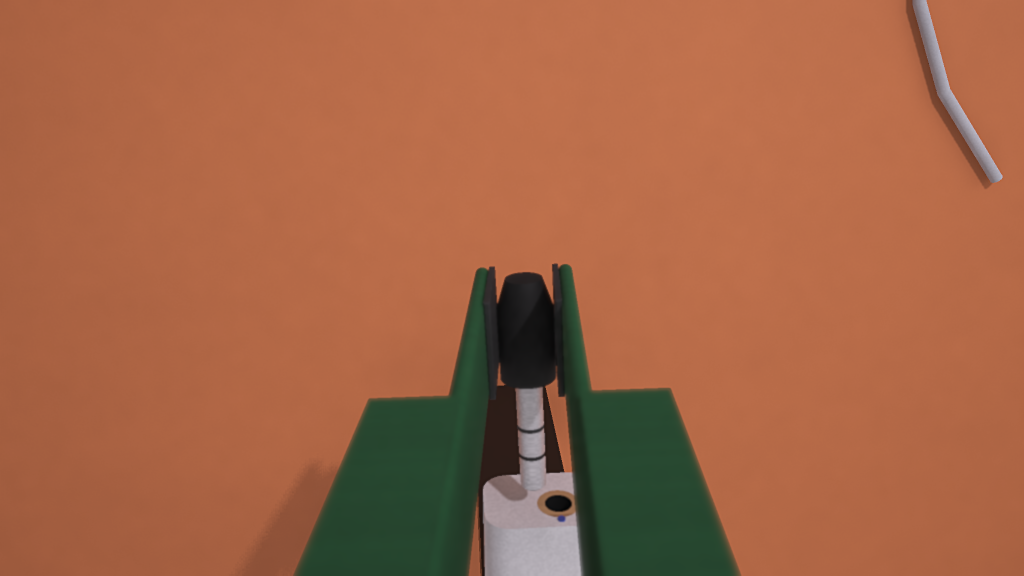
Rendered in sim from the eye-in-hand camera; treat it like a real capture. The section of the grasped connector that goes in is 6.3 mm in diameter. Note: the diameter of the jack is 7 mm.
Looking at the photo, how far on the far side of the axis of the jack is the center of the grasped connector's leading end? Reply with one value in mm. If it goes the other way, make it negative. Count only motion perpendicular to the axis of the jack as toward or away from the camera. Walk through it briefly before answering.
Tip at (533, 485), jack at (558, 503)
Gap along the axis ≈ 7.0 mm
Pushed straight in, it lands at (533, 509)
Its miss has a component of 6.2 px closer to the camera
Scale that way ≈ 2.5 px/mm
Offset = 6.2 / 2.5 = 2.5 mm
Answer: -2.5
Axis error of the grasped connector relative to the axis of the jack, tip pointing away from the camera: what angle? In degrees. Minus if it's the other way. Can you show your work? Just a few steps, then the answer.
If it were straight, the grasped connector would be seen about 54° from end-on
It's seen about 57° from end-on
Its rear end leans 57 - 54 = 3° farther from the camera, so its tip points closer to the camera
Answer: -3
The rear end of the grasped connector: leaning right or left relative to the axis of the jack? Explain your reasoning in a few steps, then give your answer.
Tip at (533, 485)
50 mm back along its center line: (524, 297)
If it were straight, that would be at (534, 301)
The difference has a component of 10.7 px left
At about 4.42 px/mm, that's 10.7 / 4.42 = 2.4 mm
Its rear end leans asin(2.4 / 50) = 3° that way, so its tip points right
Answer: left
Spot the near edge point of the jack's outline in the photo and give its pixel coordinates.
(558, 512)
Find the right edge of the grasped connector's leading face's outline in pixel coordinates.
(542, 485)
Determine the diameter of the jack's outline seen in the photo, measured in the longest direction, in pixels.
27
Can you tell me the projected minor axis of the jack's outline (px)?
17
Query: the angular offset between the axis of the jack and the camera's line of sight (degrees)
53
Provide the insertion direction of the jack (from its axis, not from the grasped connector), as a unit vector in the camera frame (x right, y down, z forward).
[0.01, 0.93, 0.38]
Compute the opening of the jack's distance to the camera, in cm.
20.7 cm
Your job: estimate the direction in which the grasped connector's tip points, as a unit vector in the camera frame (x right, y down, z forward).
[0.05, 0.94, 0.33]
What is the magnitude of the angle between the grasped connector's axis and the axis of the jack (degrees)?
4
